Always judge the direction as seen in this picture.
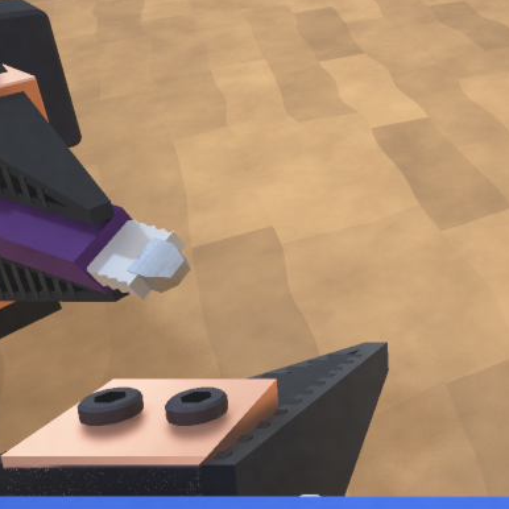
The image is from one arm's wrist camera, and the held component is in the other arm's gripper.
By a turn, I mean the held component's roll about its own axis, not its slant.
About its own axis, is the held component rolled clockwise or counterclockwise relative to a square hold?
Counterclockwise
